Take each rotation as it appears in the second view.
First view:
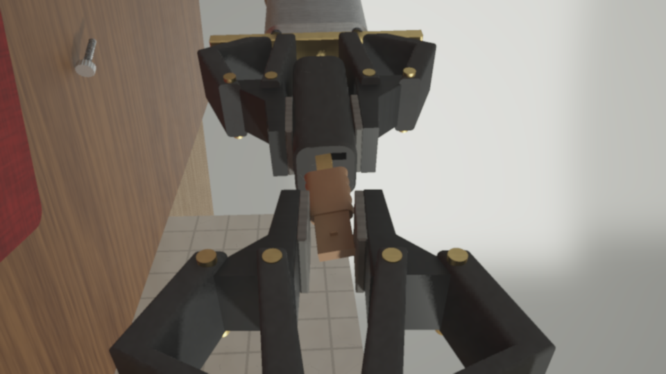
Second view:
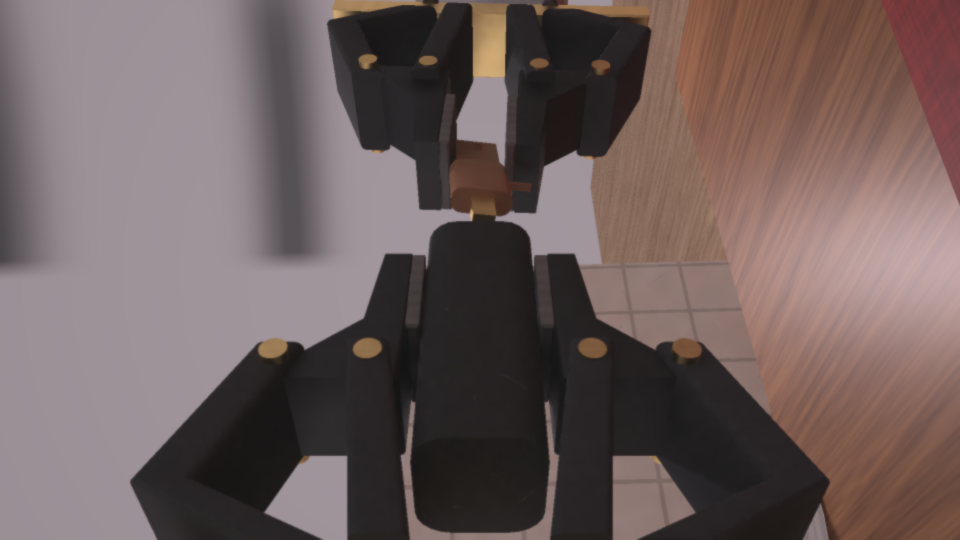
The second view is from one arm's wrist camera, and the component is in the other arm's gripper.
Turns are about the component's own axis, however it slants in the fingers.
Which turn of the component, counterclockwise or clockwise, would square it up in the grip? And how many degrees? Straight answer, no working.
Counterclockwise, 7 degrees
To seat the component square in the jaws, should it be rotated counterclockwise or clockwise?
Counterclockwise
